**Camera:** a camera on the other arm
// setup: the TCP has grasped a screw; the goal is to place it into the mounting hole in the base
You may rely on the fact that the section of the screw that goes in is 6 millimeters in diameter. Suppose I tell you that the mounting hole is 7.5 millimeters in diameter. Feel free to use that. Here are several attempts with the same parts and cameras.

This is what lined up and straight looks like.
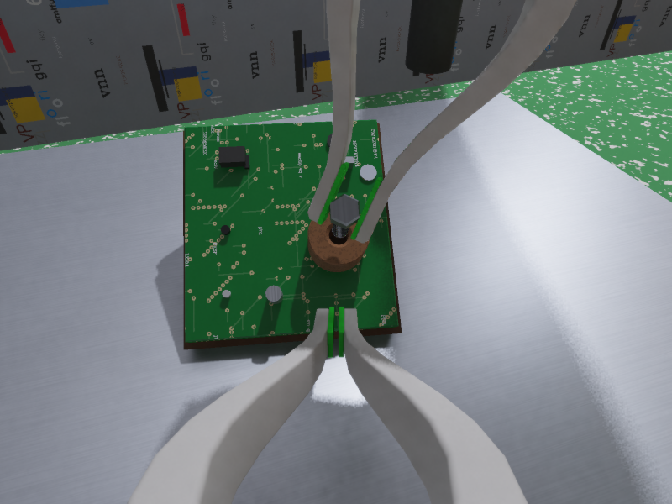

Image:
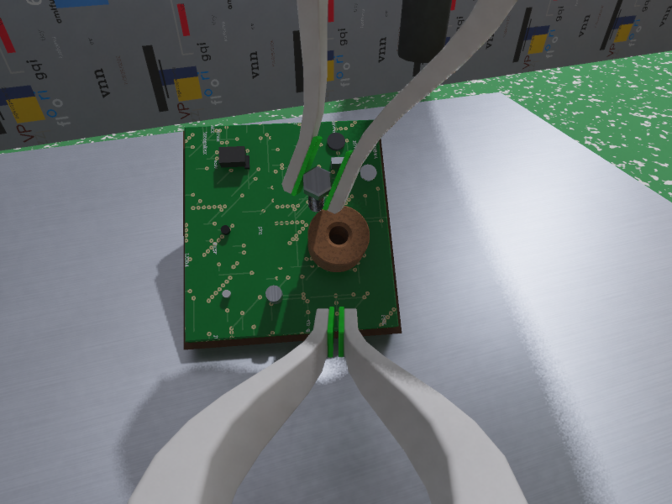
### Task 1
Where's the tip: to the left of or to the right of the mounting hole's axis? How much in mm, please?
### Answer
left, 10 mm
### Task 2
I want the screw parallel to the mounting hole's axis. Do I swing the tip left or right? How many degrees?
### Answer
right, 0.3 degrees
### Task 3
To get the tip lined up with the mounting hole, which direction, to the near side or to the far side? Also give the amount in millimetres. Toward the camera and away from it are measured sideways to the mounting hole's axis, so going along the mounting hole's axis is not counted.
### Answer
near side, 10 mm
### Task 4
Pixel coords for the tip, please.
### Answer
(316, 204)
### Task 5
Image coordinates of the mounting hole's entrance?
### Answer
(338, 234)
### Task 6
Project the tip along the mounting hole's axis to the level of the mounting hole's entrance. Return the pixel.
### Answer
(315, 205)

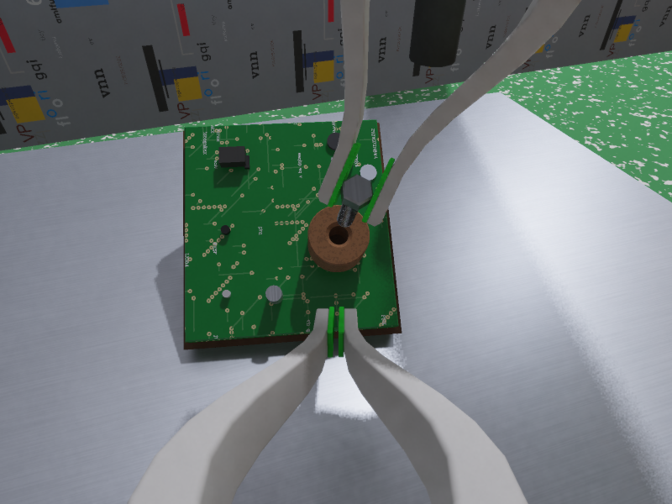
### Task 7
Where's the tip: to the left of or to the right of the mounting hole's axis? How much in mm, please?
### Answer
right, 1 mm
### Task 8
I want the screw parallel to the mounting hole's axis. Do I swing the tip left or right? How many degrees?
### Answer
right, 3.5 degrees
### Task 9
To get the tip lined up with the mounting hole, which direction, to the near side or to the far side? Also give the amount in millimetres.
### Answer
near side, 3 mm
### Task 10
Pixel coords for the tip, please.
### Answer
(344, 219)
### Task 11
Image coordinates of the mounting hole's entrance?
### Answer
(338, 234)
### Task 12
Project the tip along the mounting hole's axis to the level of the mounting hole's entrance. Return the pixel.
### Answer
(342, 228)

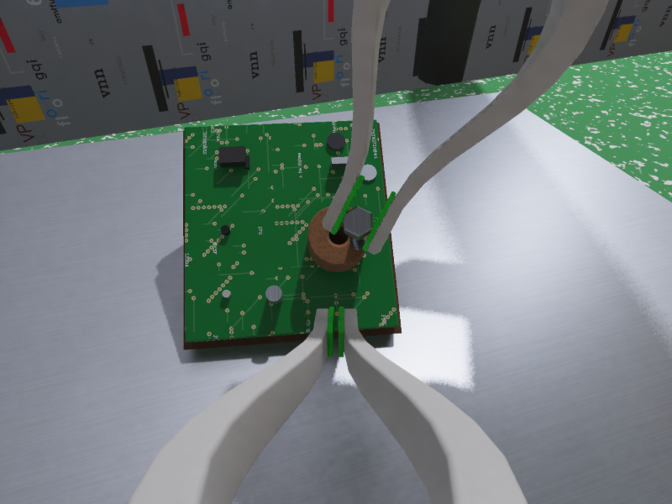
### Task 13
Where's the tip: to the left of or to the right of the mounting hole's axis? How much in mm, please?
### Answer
right, 8 mm
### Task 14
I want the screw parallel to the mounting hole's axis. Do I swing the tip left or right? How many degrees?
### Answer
left, 6.3 degrees
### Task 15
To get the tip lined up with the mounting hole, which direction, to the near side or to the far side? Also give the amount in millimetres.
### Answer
far side, 1 mm
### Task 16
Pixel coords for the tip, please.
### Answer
(357, 242)
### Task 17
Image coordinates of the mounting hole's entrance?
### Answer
(338, 234)
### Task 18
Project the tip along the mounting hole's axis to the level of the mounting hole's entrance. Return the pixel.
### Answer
(357, 242)

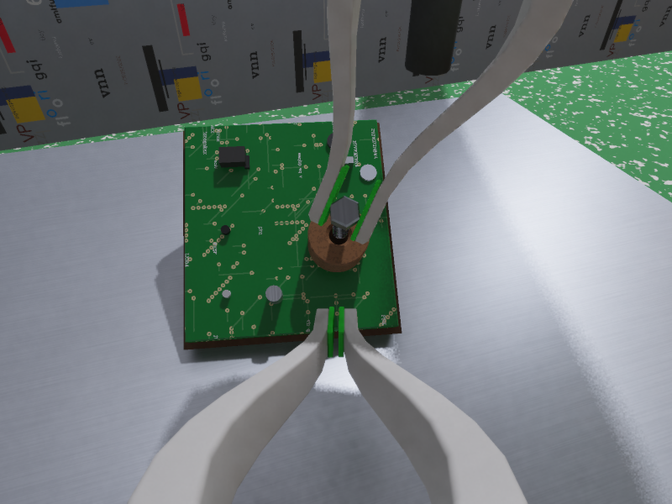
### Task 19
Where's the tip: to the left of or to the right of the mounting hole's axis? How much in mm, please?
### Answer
0 mm
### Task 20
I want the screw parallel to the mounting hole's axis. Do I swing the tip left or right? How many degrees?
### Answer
0.0 degrees
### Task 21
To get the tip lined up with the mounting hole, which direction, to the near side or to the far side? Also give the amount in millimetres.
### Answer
near side, 1 mm
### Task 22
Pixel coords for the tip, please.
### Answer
(340, 231)
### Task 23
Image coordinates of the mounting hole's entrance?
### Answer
(338, 234)
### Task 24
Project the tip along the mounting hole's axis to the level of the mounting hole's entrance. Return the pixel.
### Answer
(339, 232)
